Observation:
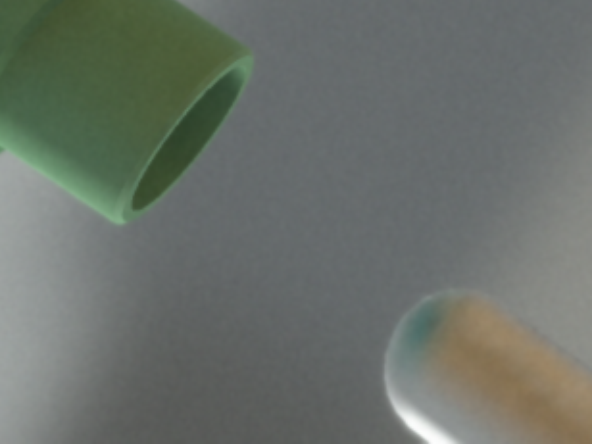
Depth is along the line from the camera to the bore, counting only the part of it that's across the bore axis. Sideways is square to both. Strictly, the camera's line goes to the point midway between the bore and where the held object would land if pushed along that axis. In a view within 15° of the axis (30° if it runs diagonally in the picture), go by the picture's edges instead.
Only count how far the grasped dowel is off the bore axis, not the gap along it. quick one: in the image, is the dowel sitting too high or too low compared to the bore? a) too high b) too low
b
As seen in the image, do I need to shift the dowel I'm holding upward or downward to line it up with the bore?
upward
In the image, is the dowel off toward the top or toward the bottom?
Bottom
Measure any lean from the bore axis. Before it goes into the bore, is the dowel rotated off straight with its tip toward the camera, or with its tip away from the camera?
It's rotated with its tip away from the camera.
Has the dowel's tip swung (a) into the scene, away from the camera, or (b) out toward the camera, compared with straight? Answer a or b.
a
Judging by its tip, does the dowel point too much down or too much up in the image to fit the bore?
up
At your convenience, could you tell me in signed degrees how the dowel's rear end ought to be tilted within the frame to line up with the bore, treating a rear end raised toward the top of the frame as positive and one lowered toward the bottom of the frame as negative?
+2.2°
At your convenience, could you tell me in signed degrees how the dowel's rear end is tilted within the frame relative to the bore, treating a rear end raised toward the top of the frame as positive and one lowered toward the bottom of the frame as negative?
-2.2°
